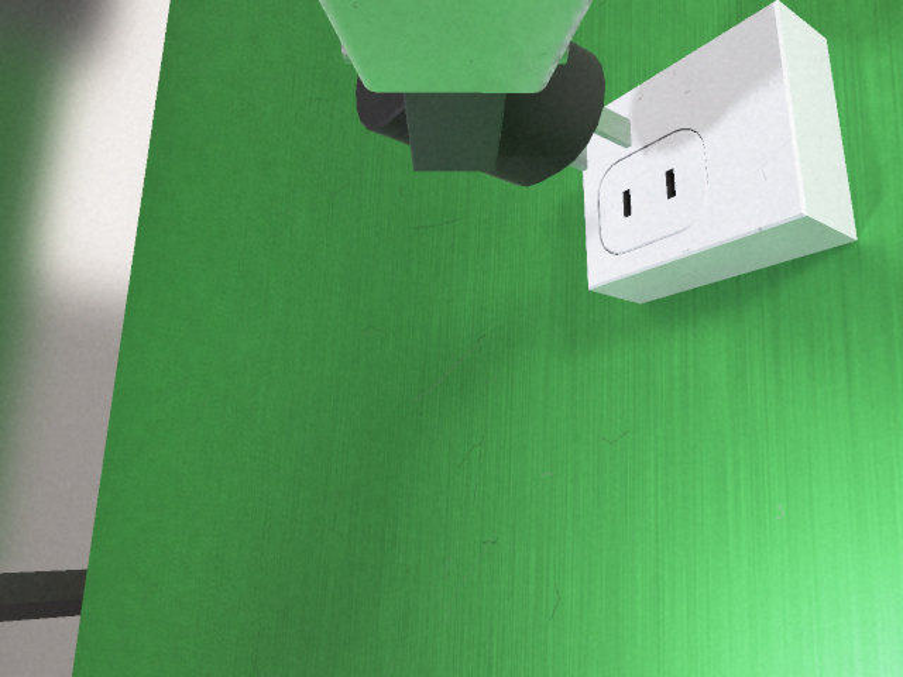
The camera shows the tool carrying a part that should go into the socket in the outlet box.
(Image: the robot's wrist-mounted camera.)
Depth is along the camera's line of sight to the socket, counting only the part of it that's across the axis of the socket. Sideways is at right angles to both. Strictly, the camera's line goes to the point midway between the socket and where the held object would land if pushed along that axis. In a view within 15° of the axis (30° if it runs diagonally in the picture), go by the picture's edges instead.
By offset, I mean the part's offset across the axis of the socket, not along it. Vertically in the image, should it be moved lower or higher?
Lower
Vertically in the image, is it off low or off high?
High
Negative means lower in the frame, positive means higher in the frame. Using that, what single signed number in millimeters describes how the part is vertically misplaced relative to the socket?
+5.8 mm
